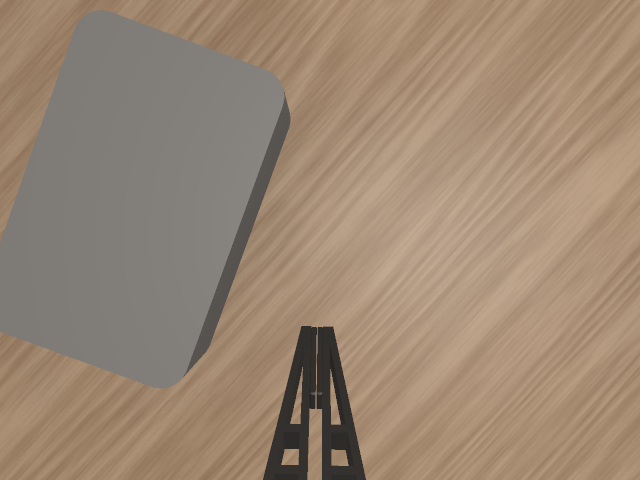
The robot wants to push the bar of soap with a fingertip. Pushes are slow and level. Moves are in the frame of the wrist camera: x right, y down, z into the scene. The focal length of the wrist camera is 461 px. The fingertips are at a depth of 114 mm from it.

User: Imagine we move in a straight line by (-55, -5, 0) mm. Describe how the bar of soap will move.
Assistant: It slides, and turns clockwise by about 30° (seen from above).

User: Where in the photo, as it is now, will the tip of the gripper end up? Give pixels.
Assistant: (92, 312)

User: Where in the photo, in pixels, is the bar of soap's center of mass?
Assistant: (149, 203)
